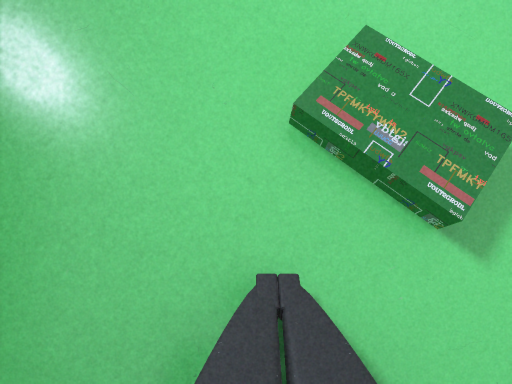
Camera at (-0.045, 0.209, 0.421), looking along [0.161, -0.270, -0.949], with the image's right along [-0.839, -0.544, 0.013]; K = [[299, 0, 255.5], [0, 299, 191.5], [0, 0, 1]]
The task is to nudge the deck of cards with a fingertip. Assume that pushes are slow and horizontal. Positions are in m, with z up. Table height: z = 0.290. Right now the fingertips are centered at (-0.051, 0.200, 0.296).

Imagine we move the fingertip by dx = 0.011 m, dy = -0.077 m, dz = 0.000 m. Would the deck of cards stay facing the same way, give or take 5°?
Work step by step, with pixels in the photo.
The push goes from (277, 279) to (342, 125).
In the photo, it goes mostly up.
The center of mass is at (399, 121).
The push's line passes left of the center of mass.
Pushing up, left of the center of mass, turns it clockwise.
Answer: No.

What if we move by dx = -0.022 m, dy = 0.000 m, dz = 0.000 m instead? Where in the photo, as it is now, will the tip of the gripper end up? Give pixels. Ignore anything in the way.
(325, 311)

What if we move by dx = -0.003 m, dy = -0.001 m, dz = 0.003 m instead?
(285, 280)

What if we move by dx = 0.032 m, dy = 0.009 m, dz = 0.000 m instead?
(199, 254)
